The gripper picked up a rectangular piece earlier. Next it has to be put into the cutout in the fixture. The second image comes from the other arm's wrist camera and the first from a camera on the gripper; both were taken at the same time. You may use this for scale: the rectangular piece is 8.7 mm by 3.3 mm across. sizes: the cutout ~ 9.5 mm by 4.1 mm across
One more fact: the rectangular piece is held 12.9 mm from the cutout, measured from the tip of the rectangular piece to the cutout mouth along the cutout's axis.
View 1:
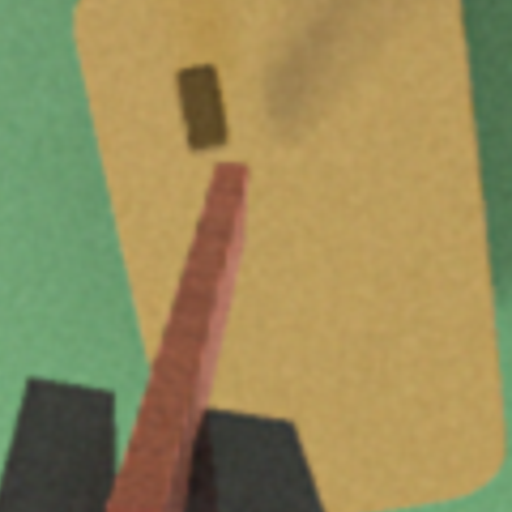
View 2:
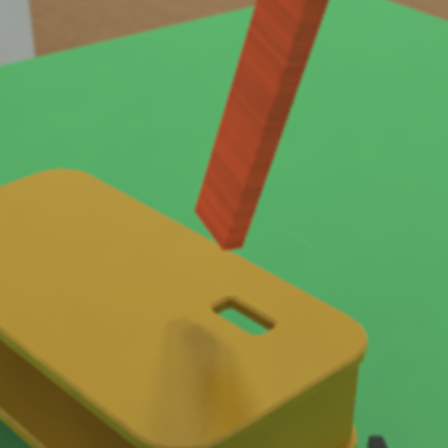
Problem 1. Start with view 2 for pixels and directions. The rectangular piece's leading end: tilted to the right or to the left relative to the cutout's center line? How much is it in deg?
Left, 15°

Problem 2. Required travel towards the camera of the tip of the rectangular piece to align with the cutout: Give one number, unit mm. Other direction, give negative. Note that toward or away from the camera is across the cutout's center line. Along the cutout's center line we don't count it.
2

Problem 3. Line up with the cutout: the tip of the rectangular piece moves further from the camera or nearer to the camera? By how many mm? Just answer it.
Nearer, 2 mm

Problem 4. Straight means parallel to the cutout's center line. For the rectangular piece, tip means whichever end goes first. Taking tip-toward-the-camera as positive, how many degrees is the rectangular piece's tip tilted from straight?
-8 degrees

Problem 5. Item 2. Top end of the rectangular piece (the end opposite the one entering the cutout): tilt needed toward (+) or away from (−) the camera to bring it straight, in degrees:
-8°

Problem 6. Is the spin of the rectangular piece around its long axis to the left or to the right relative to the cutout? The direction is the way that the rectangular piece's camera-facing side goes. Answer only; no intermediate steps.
Left

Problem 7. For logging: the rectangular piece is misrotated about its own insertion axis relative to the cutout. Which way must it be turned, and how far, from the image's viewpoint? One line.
counterclockwise 12 degrees
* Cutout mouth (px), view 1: (203, 109)
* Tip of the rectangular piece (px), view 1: (229, 206)
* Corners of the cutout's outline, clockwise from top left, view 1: (174, 72), (215, 65), (230, 146), (190, 153)
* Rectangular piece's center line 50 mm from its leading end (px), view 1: (172, 422)
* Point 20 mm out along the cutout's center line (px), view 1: (212, 218)
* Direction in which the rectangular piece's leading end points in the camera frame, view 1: [0.11, -0.13, 0.99]
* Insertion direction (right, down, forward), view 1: [-0.02, -0.38, 0.92]
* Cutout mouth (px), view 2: (242, 315)
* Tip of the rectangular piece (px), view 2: (218, 228)
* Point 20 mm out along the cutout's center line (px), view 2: (244, 185)
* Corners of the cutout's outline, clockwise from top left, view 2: (209, 306), (230, 295), (277, 323), (256, 335)
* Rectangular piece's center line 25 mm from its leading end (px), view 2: (271, 62)
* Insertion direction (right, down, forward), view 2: [0.02, 0.80, 0.59]
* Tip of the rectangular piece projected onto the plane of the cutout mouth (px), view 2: (218, 308)
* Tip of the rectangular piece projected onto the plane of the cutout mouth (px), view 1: (222, 137)
